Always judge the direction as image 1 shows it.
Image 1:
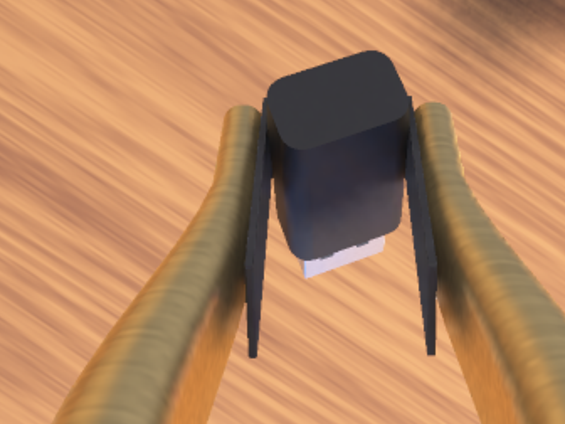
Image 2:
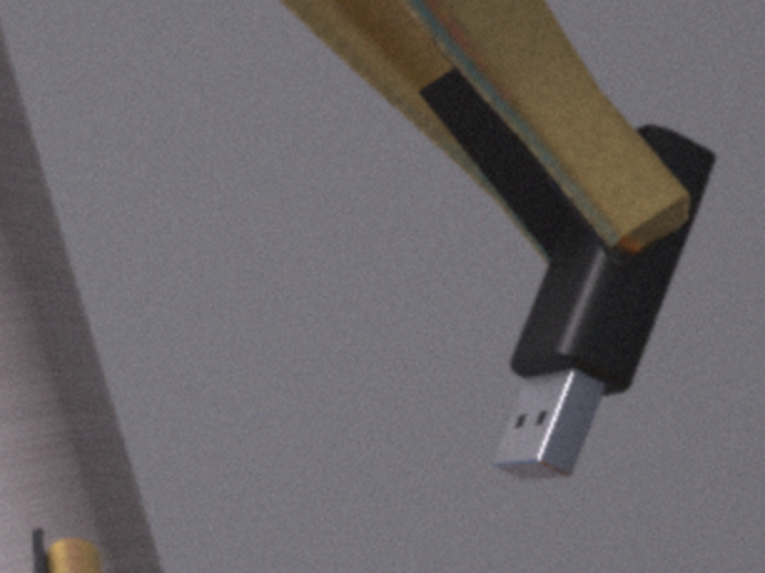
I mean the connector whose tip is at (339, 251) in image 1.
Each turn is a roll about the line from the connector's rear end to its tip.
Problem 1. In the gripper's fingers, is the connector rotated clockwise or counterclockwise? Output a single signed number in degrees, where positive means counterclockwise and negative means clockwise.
19.6
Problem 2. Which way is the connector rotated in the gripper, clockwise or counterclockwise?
counterclockwise
